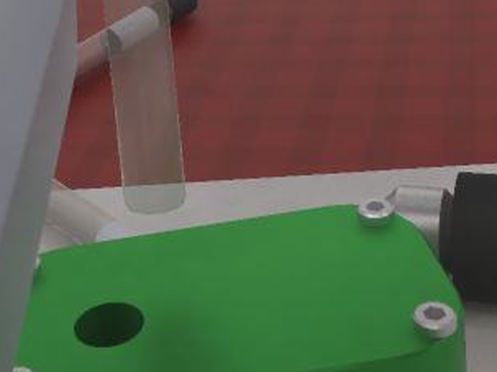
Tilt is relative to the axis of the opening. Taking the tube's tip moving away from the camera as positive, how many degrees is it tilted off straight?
-10°
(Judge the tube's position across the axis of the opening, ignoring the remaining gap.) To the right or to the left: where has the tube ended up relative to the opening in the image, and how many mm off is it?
To the right, 9.6 mm
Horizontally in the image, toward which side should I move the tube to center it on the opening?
The left.
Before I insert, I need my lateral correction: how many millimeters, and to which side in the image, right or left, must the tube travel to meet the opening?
9.6 mm, left
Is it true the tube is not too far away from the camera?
No
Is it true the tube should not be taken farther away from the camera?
Yes
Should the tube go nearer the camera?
Yes
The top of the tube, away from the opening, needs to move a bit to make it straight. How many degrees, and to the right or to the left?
3° to the left
